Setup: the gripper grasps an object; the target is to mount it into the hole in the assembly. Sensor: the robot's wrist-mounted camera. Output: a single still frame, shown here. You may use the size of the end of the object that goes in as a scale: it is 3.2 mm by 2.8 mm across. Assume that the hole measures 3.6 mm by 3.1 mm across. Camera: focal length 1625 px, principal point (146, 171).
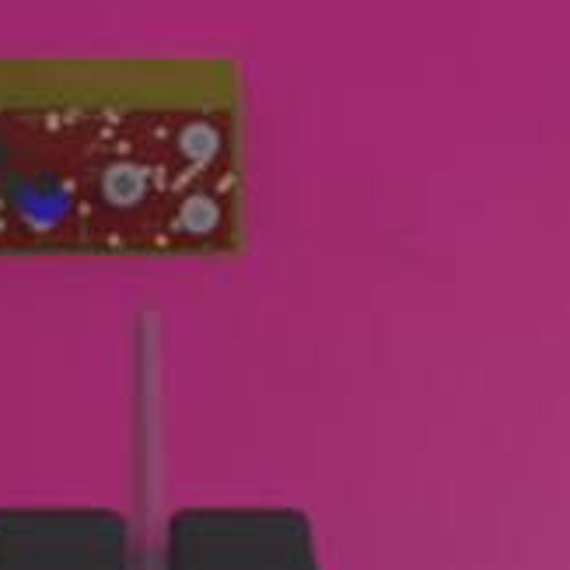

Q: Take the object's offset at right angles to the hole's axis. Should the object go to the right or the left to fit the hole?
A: It should go to the left.

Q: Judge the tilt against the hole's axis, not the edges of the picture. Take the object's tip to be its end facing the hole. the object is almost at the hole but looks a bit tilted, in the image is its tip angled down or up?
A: its tip is angled up.

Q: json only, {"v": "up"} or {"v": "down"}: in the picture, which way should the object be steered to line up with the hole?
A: {"v": "up"}

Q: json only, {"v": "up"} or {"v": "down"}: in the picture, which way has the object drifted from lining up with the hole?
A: {"v": "down"}

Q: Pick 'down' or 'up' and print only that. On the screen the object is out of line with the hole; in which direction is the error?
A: down
